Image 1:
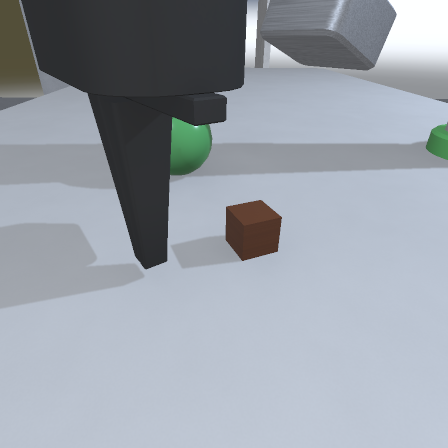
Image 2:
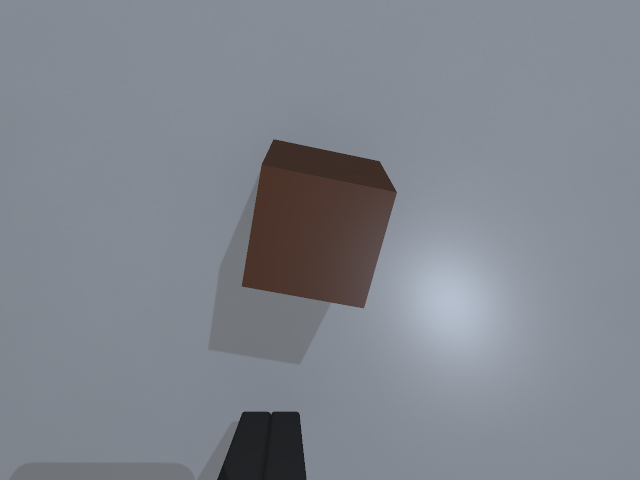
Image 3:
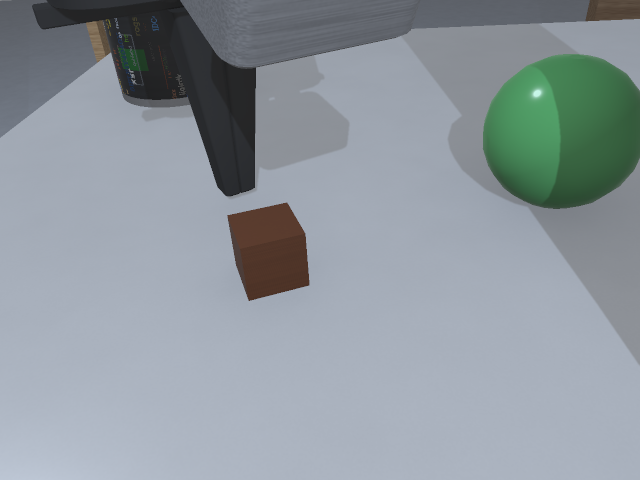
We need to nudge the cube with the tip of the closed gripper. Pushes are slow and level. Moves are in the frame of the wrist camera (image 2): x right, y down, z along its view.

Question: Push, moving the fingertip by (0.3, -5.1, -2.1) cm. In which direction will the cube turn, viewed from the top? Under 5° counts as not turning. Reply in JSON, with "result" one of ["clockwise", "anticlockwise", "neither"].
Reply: {"result": "clockwise"}
